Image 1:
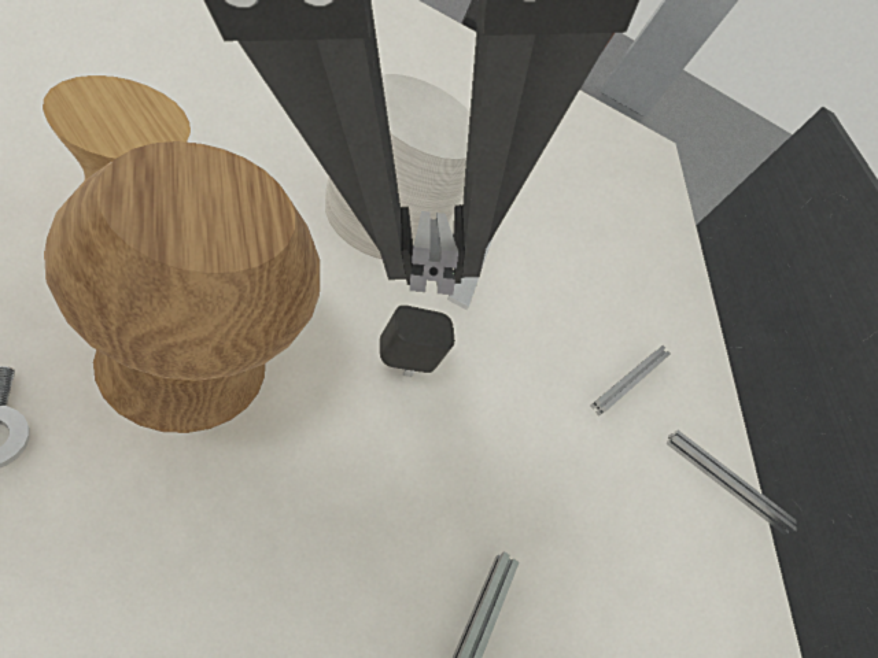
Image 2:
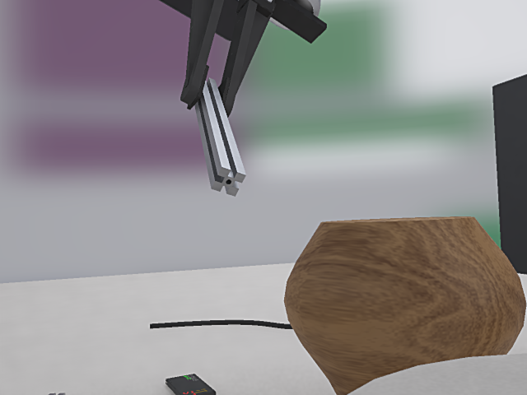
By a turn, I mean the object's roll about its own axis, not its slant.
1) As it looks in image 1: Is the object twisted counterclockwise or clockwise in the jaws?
clockwise
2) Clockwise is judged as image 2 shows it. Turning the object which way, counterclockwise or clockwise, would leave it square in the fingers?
clockwise
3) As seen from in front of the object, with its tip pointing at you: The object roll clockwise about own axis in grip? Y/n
no
